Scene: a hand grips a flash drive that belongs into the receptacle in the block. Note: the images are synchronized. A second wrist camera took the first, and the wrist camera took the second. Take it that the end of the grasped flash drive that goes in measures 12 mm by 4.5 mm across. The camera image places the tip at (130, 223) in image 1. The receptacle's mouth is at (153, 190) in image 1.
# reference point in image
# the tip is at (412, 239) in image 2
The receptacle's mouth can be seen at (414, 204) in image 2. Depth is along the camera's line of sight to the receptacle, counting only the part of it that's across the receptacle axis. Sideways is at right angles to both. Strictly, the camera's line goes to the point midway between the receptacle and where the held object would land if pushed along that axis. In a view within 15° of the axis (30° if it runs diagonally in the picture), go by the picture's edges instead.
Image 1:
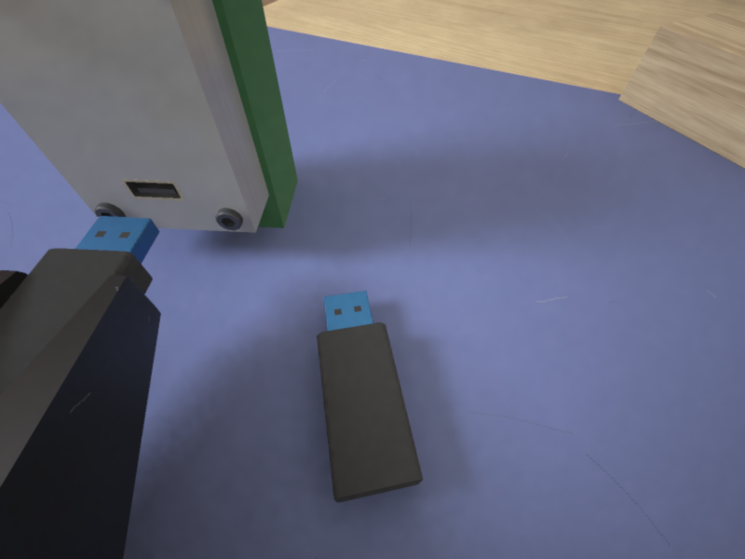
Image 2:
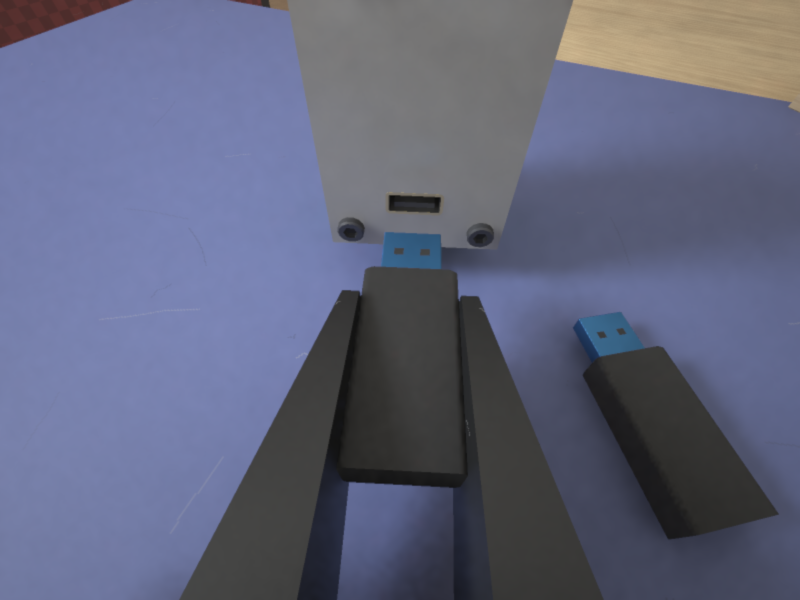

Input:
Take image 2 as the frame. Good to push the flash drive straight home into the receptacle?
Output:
Yes. It's lined up and straight, so push it straight in.
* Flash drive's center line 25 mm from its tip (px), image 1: (69, 316)
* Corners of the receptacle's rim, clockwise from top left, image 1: (124, 181), (173, 183), (181, 198), (134, 196)
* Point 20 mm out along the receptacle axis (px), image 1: (114, 249)
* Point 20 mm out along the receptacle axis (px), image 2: (411, 267)
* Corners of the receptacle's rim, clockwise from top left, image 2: (388, 194), (441, 196), (439, 213), (388, 210)
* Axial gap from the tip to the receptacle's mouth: 12.2 mm
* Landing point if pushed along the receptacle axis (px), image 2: (414, 203)
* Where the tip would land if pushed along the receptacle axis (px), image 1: (153, 189)
